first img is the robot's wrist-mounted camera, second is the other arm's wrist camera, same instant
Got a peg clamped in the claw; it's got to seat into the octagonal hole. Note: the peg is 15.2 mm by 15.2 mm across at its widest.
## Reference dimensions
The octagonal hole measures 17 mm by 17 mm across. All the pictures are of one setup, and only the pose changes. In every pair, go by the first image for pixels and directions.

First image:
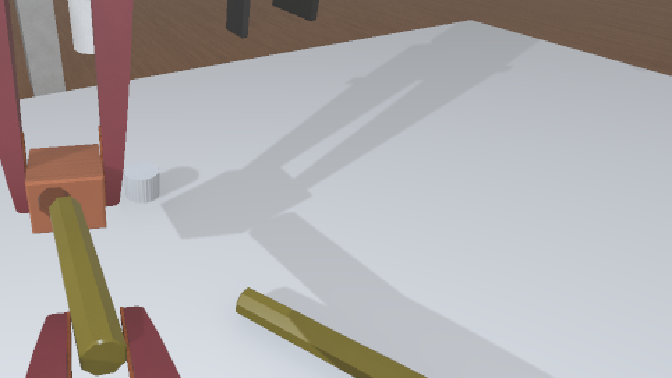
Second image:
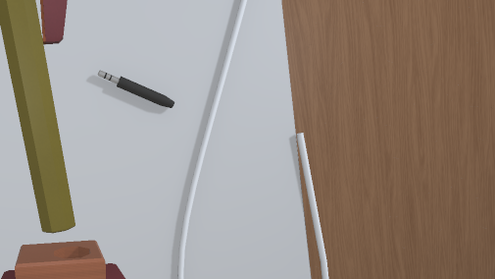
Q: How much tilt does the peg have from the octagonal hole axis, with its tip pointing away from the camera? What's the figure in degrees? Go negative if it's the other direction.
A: 1

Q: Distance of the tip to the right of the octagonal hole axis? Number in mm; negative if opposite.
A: 5

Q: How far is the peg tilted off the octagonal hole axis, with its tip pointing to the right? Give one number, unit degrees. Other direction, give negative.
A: -7

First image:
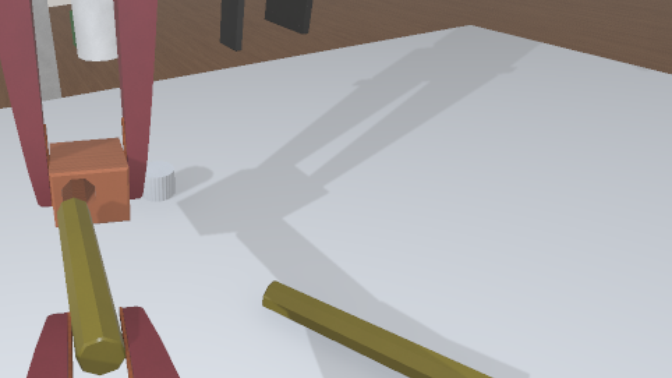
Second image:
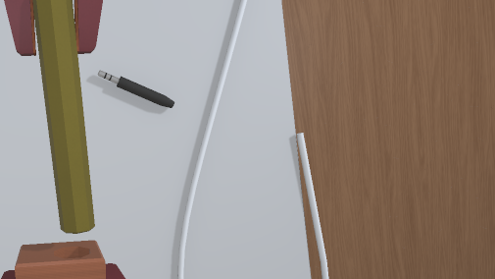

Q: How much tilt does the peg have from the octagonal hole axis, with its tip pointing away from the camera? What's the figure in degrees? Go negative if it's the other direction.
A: 0

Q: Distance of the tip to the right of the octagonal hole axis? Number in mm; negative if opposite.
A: -4

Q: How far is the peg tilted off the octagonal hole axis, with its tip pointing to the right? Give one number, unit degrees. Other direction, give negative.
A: -3

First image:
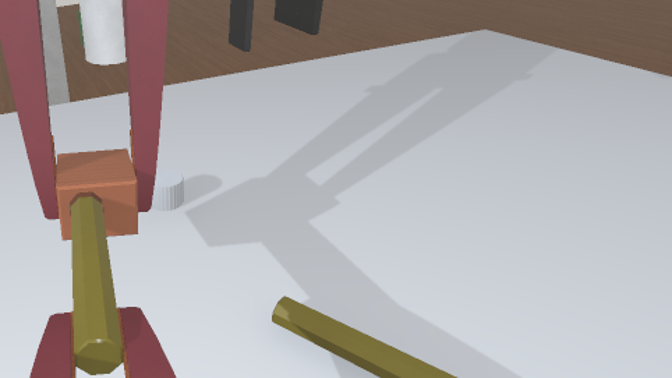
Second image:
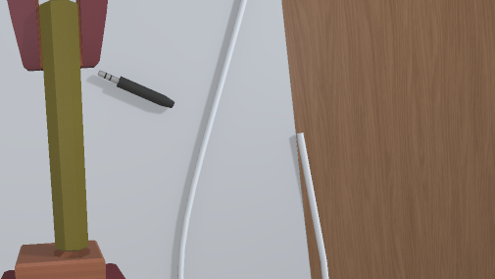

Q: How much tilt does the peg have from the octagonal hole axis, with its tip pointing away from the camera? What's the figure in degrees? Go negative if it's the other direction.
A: 0

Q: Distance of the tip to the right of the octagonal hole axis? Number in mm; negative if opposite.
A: 0

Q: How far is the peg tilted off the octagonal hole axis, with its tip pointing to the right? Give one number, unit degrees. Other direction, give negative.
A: 0

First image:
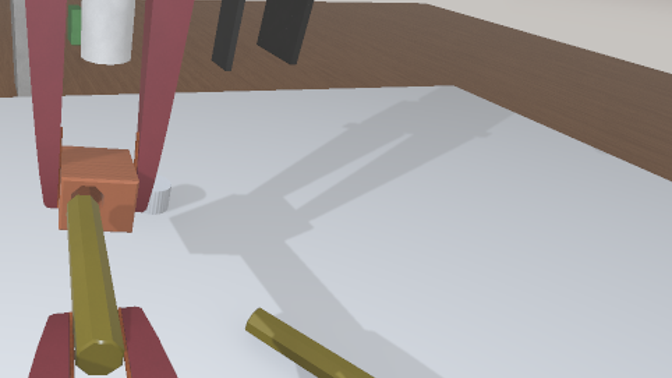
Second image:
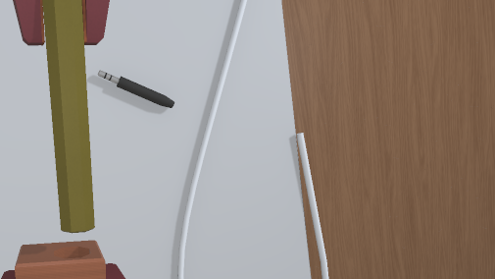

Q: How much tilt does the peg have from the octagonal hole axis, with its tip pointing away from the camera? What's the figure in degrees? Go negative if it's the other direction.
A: 0

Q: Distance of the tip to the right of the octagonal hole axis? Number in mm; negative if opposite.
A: -3

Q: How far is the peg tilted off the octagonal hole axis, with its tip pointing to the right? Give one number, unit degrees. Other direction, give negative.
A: -1

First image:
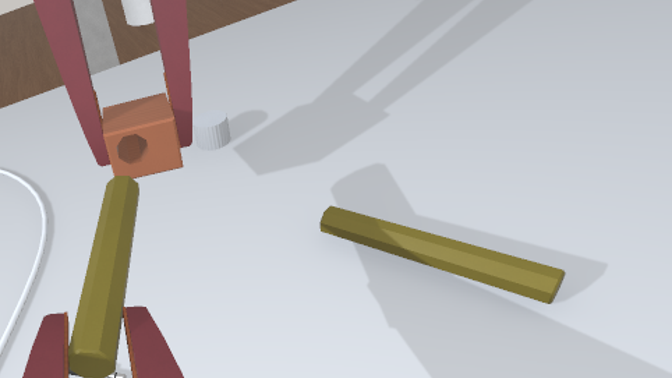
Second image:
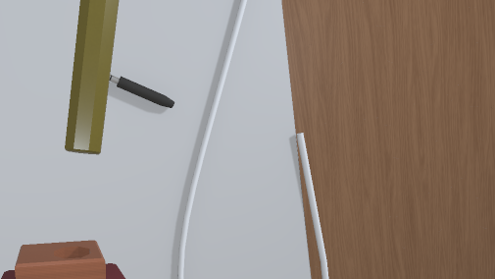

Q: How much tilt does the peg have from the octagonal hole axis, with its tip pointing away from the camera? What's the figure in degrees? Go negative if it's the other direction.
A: -5

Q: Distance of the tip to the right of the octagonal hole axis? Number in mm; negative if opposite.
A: -7

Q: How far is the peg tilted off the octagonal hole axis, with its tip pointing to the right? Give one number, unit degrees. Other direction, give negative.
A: 9

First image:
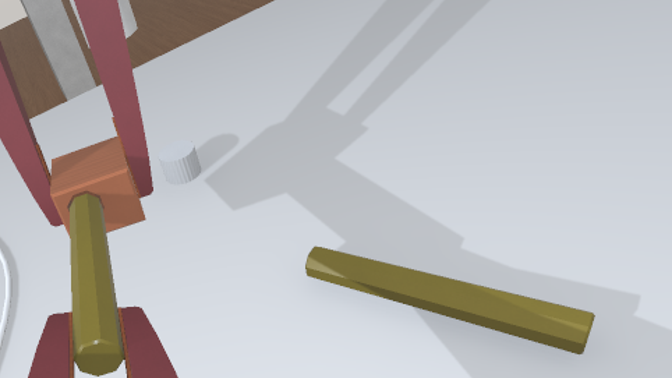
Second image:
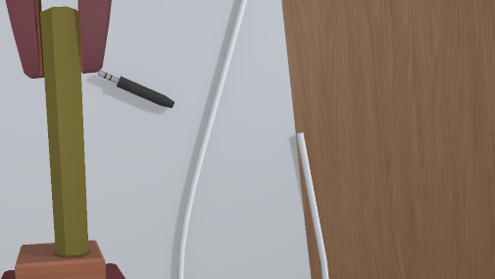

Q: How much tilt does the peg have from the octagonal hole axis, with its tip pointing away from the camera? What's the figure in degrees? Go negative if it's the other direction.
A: 0

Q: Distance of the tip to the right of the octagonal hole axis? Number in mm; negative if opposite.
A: 0

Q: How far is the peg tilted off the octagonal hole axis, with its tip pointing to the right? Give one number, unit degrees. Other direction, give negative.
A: 0
